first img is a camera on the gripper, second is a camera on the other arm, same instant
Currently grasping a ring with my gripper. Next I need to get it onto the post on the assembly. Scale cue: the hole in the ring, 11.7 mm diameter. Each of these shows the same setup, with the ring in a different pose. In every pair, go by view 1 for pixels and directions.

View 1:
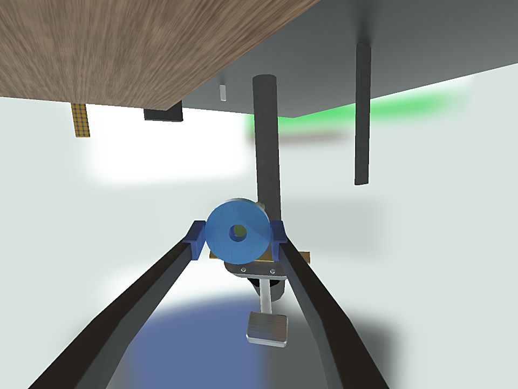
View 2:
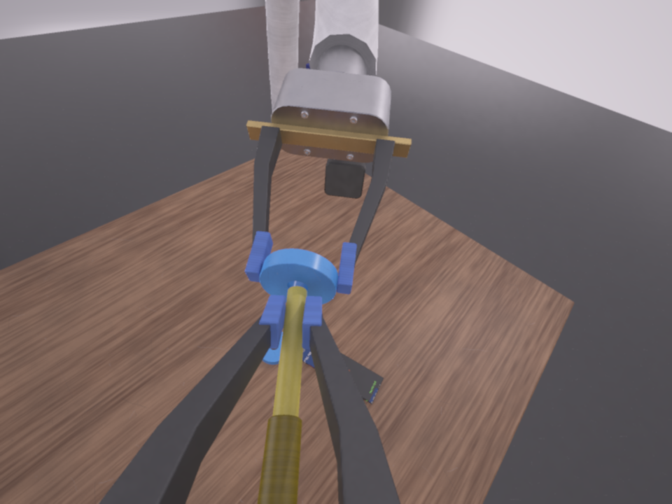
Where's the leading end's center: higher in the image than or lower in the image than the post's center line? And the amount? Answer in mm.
2 mm higher
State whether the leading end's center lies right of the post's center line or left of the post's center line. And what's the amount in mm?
0 mm
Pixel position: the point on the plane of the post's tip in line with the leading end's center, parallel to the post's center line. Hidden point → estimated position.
(240, 227)

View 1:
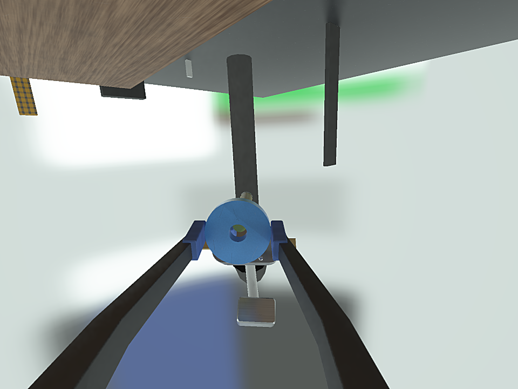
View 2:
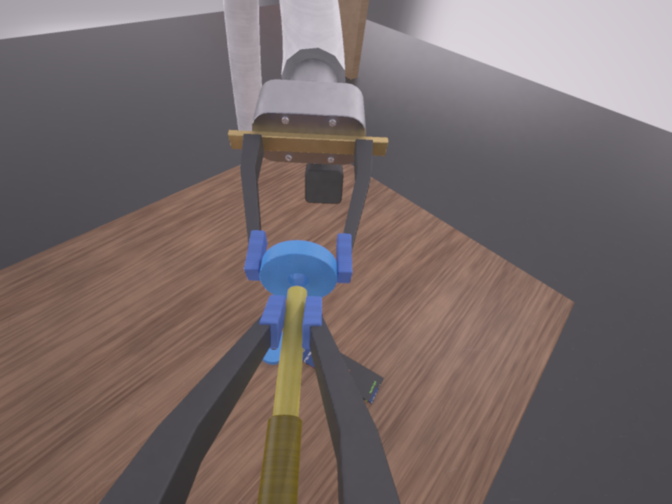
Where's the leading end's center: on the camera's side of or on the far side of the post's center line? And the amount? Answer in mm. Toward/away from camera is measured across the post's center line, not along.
0 mm
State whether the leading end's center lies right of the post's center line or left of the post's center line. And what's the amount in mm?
0 mm
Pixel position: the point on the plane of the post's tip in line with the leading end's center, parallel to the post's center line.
(239, 225)
